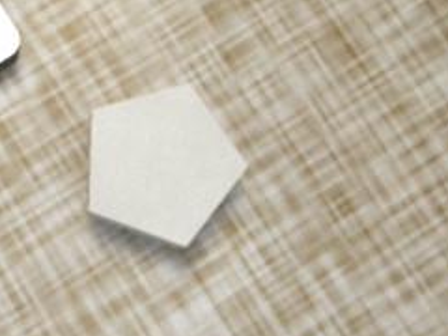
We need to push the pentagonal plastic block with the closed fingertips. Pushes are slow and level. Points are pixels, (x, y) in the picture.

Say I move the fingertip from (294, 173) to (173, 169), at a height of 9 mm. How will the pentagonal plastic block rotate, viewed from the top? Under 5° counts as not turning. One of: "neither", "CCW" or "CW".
neither
